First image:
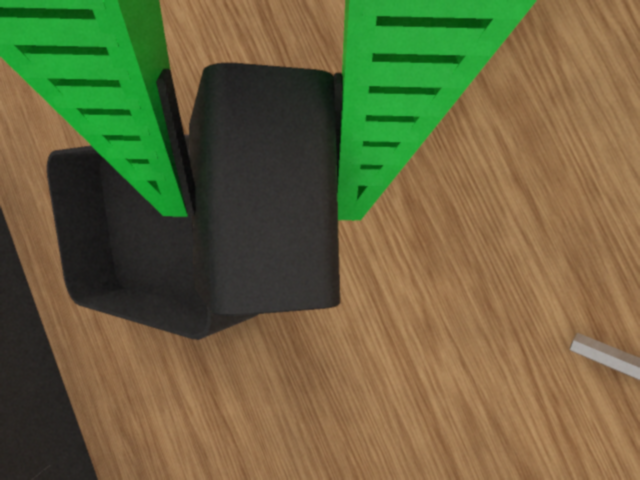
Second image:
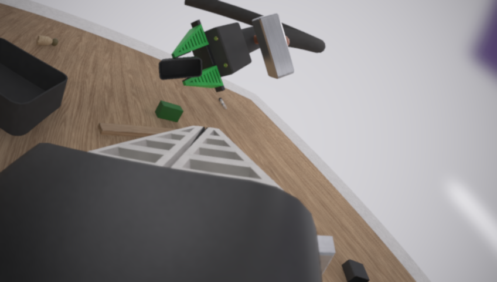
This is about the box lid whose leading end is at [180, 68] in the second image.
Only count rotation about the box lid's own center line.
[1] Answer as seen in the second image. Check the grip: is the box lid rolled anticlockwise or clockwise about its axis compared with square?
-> Clockwise
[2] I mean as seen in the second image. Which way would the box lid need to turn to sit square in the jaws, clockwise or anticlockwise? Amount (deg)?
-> Anticlockwise, 19°
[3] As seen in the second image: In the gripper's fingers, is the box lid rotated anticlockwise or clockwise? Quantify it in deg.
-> Clockwise, 19°
